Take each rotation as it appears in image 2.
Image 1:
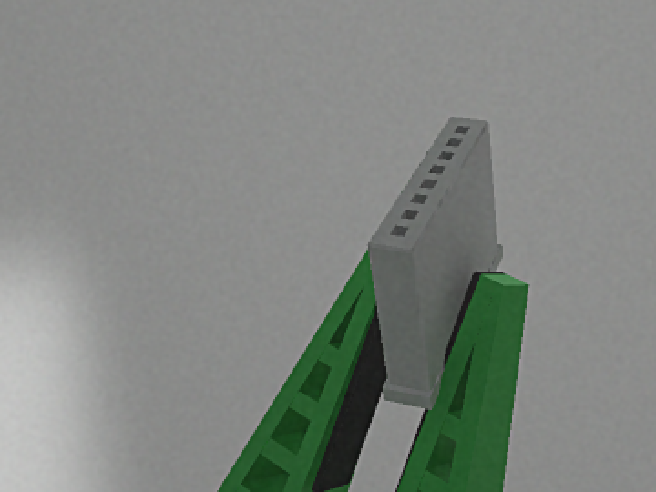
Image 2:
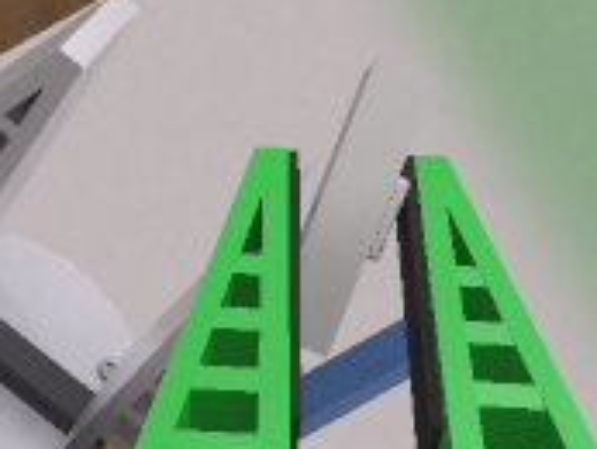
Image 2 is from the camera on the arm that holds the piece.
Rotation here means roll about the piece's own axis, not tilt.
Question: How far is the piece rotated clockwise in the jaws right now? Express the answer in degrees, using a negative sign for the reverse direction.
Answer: 18.2
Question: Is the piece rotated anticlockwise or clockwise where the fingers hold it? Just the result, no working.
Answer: Clockwise
